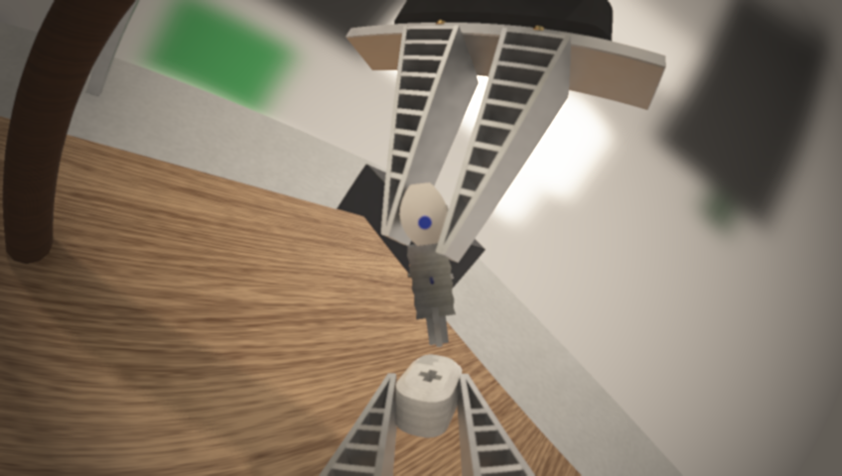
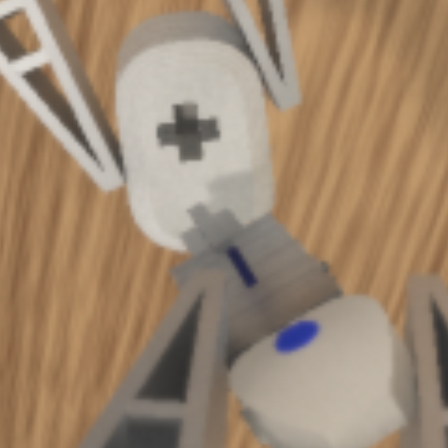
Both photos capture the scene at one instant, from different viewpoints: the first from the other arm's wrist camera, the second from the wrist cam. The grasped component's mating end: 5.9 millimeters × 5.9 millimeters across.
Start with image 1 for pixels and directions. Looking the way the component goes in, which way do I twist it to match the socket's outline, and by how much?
Clockwise, 21°

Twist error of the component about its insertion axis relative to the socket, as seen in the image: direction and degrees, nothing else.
counterclockwise 21°

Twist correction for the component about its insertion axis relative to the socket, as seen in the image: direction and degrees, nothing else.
clockwise 21°

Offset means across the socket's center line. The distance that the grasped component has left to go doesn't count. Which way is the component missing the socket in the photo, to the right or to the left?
It's missing it to the right.

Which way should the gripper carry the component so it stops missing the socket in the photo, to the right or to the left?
It should carry it to the left.

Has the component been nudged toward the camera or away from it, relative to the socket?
Away from it

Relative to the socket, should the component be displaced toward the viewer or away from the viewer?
Toward the viewer

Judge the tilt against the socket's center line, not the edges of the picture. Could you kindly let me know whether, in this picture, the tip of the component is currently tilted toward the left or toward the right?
The tip is tilted toward the right.

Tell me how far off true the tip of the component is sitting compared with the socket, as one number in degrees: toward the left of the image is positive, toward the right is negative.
-11°

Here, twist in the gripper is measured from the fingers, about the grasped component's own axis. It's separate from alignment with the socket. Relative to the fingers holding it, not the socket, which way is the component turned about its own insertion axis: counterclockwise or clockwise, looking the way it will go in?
Counterclockwise
